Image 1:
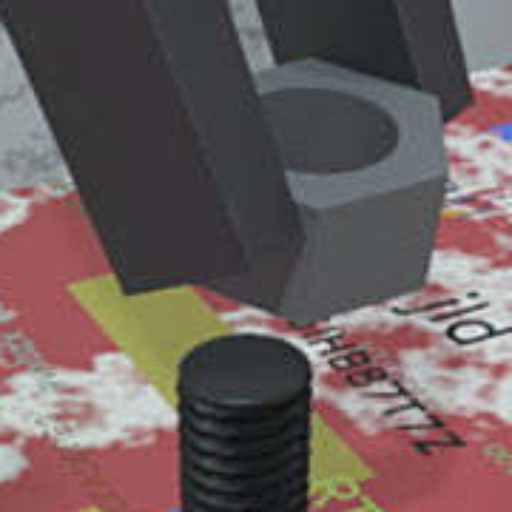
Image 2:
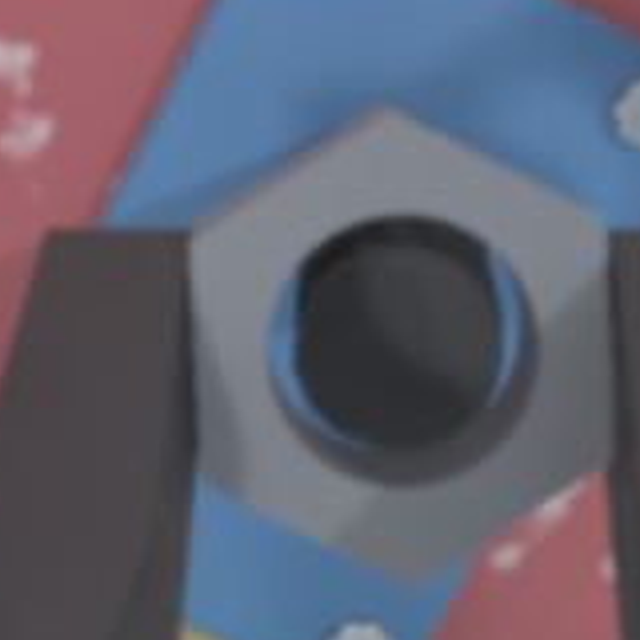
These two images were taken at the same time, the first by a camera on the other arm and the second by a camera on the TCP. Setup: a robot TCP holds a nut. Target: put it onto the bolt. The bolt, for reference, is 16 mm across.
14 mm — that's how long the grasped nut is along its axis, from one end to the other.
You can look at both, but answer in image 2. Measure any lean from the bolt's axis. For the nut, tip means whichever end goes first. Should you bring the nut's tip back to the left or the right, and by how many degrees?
The right, 2.1°
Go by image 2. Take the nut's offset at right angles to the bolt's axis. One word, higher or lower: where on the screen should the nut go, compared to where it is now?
lower
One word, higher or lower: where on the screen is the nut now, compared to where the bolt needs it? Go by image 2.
higher
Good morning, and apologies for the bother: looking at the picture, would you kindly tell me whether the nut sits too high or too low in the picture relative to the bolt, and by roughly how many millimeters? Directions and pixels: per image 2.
Too high, by 6 mm
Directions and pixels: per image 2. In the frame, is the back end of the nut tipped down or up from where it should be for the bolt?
up
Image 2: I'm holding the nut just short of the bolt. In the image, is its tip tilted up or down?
Down
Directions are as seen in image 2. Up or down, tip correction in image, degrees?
Up 7.9°
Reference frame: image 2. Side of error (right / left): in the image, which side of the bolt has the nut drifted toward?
Left
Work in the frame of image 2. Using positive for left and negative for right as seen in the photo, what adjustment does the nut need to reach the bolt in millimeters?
-1 mm
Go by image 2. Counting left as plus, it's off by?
1 mm
